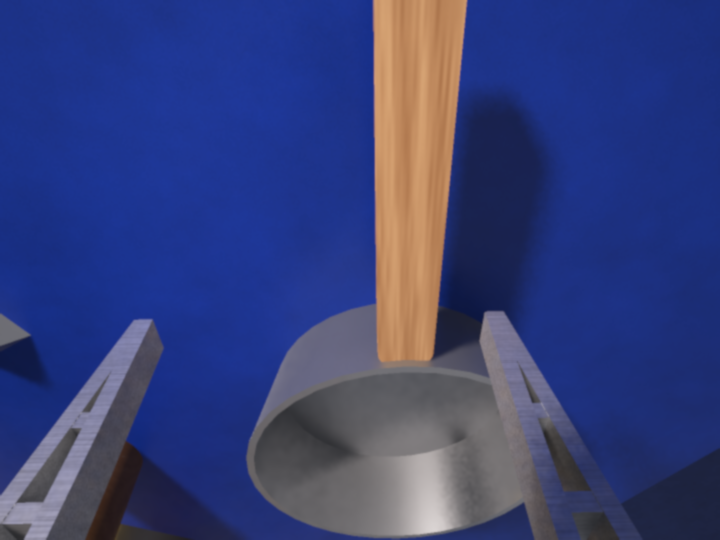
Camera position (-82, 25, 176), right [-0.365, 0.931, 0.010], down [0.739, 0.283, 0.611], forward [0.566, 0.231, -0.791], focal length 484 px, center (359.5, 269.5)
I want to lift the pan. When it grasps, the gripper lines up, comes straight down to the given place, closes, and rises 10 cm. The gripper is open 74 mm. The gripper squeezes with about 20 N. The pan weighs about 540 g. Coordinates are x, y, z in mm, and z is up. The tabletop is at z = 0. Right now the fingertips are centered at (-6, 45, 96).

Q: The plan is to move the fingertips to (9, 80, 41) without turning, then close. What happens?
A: It swings in the fingers, since they grip too far from its center of mass.

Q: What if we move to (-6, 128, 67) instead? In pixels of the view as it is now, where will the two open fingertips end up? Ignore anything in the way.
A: (455, 333) and (690, 327)

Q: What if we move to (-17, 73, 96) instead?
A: (287, 330) and (612, 323)
